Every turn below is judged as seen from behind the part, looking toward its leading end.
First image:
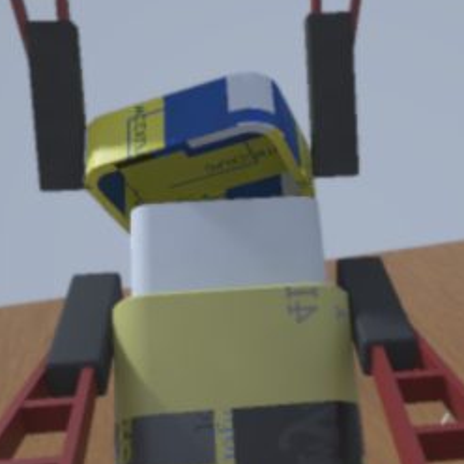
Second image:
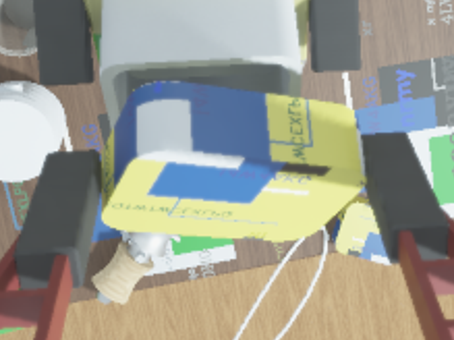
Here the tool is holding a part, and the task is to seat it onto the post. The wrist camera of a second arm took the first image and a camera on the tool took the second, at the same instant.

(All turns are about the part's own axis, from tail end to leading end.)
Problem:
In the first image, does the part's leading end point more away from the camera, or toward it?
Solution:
Toward
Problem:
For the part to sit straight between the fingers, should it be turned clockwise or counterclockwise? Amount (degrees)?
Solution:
Counterclockwise, 20.7°
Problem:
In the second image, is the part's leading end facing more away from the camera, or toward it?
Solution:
Away
